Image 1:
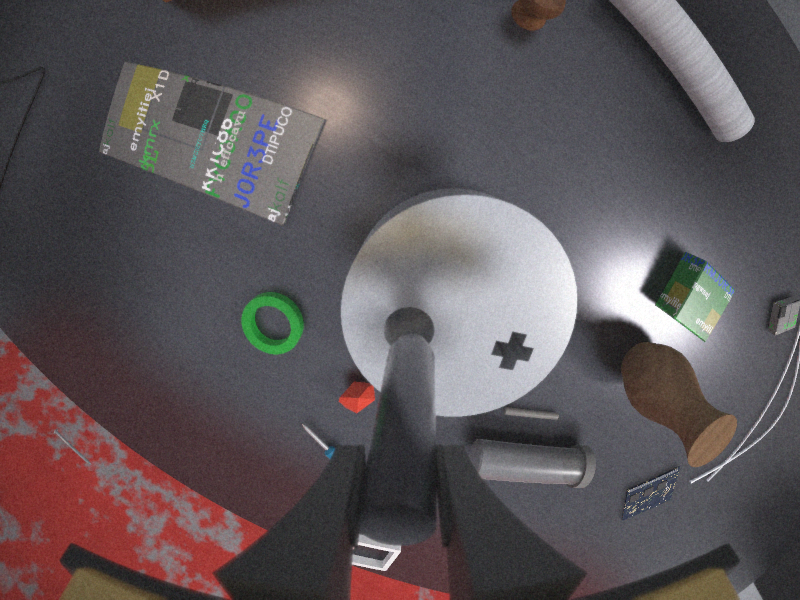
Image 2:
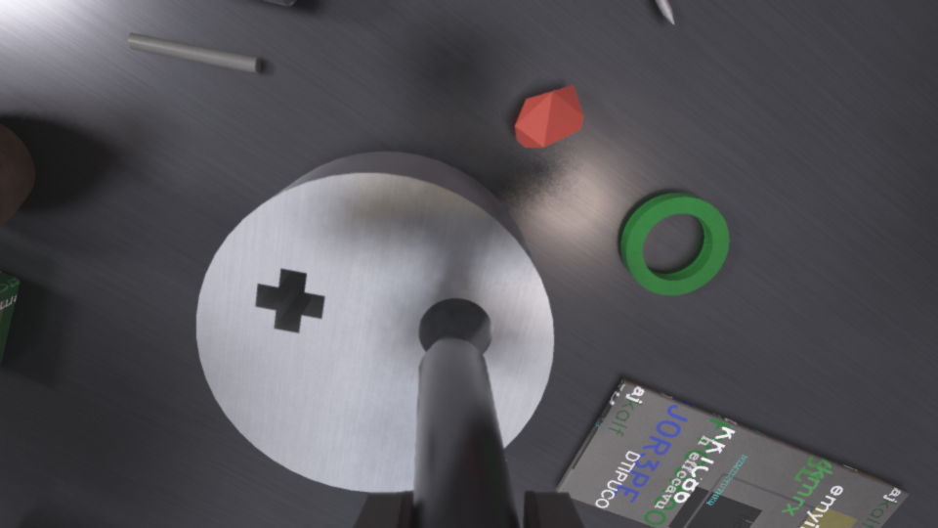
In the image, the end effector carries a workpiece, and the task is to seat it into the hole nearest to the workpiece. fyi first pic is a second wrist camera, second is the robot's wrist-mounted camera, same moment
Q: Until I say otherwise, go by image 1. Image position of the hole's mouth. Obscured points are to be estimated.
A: [409, 330]

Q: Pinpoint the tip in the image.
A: [411, 344]

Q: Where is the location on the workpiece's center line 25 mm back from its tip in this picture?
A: [408, 382]

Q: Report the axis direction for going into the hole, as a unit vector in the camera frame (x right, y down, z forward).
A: [0.02, -0.36, 0.93]

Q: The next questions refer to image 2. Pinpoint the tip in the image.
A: [451, 352]

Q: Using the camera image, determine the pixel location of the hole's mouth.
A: [455, 332]

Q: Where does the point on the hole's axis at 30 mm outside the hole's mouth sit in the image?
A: [455, 393]

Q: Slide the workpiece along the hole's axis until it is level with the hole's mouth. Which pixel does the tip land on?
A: [451, 332]

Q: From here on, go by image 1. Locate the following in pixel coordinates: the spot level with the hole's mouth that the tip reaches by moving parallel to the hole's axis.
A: [411, 330]

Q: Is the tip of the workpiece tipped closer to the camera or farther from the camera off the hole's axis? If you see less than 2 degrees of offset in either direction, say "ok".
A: ok

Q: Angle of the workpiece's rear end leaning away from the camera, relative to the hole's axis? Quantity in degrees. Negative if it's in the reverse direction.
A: 1

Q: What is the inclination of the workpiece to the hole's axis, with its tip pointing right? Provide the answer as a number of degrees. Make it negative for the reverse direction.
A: 3

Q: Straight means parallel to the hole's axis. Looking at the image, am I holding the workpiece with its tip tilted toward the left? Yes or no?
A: No

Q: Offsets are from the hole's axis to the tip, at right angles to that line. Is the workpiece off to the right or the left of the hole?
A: It's off to the right.

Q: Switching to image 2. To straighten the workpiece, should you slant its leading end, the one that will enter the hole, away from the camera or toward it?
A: toward

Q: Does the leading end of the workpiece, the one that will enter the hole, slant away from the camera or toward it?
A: away
